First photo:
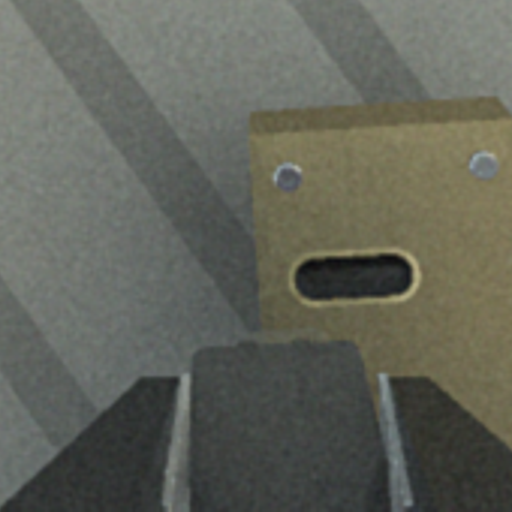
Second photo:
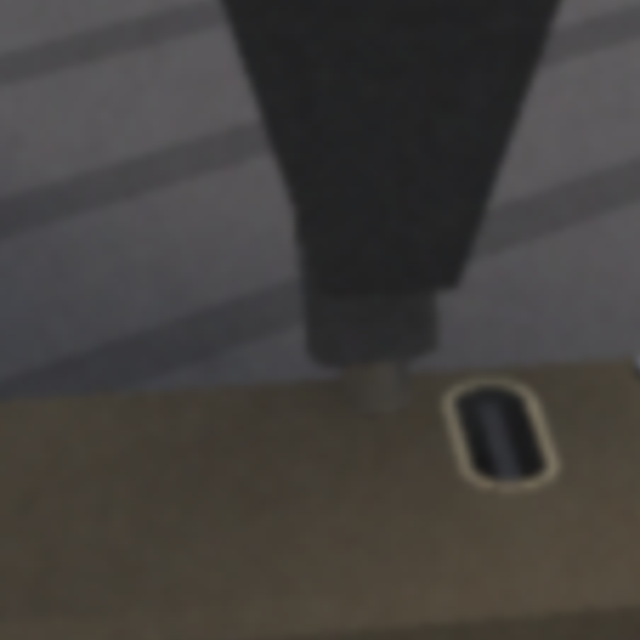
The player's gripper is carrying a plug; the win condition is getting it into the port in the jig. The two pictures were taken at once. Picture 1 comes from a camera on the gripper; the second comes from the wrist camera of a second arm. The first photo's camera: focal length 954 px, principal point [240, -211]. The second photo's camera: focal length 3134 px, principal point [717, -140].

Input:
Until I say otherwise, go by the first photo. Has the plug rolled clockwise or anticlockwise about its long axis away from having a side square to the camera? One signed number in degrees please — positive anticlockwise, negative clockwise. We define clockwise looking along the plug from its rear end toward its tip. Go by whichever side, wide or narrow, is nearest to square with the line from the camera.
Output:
-5
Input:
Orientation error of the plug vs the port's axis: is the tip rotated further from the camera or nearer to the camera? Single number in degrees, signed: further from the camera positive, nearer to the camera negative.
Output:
-5
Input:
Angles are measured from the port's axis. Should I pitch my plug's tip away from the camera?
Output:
Yes.
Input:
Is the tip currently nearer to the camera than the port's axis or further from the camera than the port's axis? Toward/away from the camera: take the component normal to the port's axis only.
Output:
Further
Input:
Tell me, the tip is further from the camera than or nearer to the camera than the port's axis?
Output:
Further
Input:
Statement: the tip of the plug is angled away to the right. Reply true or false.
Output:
false
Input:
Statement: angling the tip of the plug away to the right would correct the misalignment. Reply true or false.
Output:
true
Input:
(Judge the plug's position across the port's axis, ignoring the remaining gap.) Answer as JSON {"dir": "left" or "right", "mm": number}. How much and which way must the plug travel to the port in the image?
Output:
{"dir": "right", "mm": 12}
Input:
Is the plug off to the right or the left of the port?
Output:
It's off to the left.
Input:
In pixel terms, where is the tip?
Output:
[272, 347]
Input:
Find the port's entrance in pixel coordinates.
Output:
[354, 277]
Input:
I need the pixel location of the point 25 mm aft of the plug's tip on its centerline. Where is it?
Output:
[288, 486]
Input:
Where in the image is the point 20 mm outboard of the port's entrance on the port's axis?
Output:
[368, 356]
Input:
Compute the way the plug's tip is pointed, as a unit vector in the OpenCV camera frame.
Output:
[-0.04, -0.06, 1.00]
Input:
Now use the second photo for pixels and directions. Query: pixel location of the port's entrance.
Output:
[499, 433]
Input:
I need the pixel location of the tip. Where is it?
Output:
[374, 364]
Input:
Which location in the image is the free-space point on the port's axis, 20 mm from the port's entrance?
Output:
[501, 209]
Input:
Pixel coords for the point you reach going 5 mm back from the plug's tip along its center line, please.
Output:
[369, 313]
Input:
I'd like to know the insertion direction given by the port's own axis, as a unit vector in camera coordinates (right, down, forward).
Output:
[-0.03, 0.95, 0.30]
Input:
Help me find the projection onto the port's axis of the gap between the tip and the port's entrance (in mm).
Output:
1 mm
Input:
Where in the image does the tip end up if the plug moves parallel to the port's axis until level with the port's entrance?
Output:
[374, 373]
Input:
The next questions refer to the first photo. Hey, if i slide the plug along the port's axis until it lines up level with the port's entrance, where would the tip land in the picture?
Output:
[272, 344]
